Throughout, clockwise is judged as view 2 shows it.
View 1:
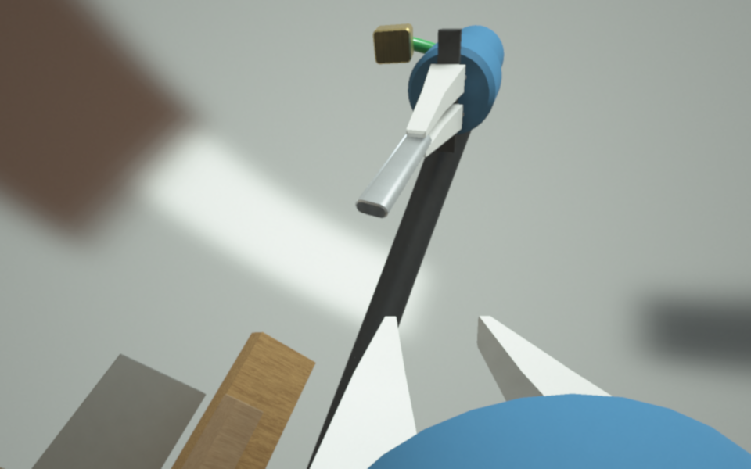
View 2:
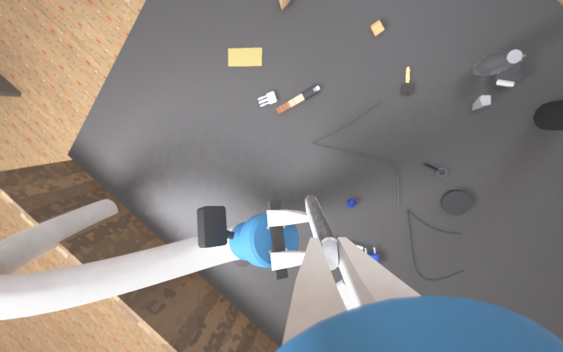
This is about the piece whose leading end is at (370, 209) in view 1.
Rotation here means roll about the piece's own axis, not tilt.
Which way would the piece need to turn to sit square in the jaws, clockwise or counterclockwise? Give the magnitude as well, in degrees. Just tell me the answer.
Clockwise, 6 degrees
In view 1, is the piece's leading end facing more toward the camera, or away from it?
Toward
